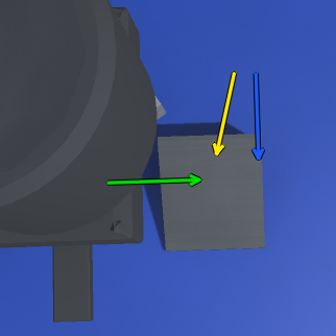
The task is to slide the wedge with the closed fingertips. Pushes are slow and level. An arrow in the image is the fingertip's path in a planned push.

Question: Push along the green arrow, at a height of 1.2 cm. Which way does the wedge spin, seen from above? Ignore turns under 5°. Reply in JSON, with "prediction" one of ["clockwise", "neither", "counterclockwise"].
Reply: {"prediction": "neither"}
